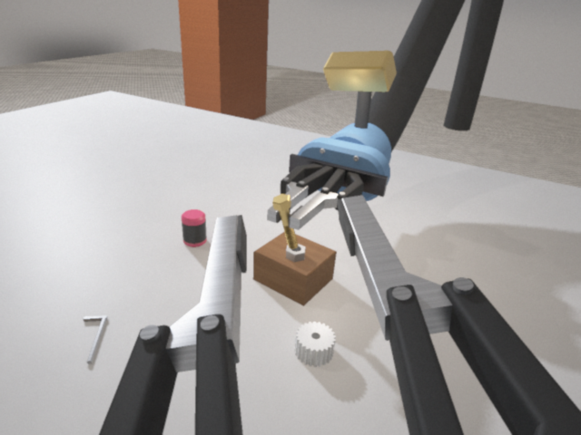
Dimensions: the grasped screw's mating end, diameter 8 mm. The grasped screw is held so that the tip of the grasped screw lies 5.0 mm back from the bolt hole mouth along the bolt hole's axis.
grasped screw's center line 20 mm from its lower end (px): (288,226)
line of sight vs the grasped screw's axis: 51 degrees
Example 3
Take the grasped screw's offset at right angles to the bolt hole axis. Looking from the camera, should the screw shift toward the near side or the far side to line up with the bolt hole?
Far side
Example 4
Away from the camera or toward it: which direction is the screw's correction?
Away from the camera.
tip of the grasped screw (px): (293,246)
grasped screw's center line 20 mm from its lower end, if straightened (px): (295,224)
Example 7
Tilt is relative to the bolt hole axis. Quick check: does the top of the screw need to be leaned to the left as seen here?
No.
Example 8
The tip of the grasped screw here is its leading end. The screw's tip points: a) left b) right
b
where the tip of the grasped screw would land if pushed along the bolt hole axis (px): (293,251)
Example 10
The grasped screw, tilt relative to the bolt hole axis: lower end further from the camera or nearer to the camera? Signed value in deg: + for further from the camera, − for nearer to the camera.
7
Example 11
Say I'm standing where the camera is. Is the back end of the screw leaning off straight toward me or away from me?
Toward
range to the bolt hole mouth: 33.2 cm
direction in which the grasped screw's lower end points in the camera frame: [0.21, 0.80, 0.57]
